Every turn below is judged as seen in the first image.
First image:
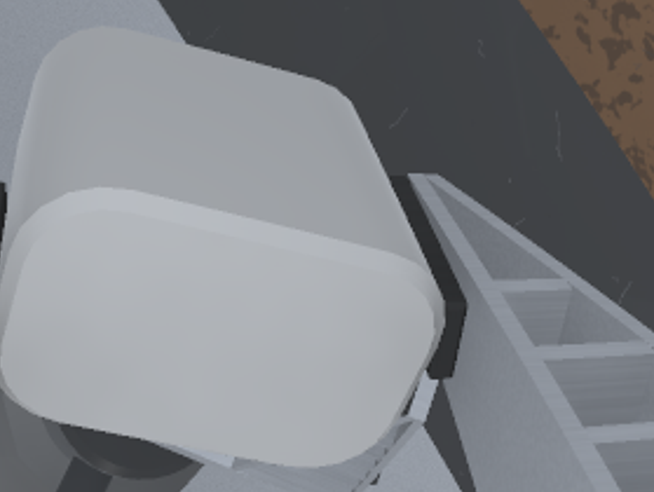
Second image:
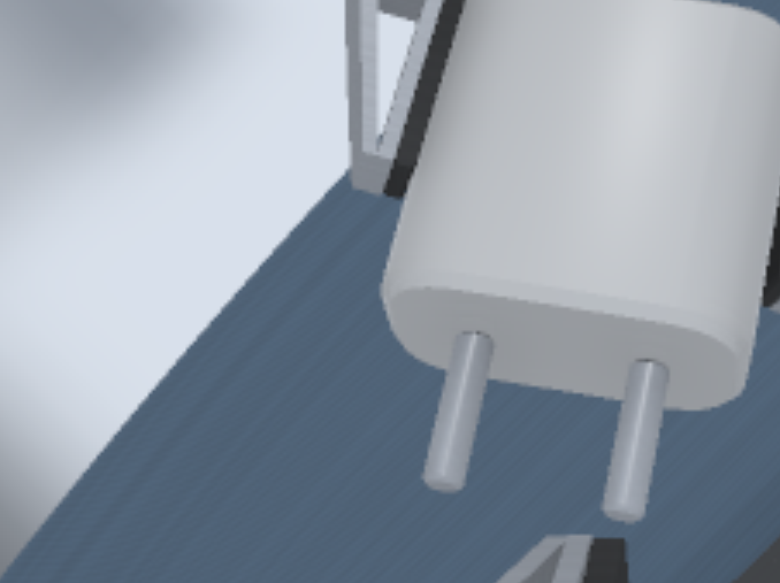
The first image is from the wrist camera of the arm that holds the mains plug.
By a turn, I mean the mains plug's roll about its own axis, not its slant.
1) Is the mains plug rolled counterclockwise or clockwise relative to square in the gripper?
clockwise
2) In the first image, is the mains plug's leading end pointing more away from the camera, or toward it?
away
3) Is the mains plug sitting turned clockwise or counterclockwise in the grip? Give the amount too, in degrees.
clockwise, 16.3°
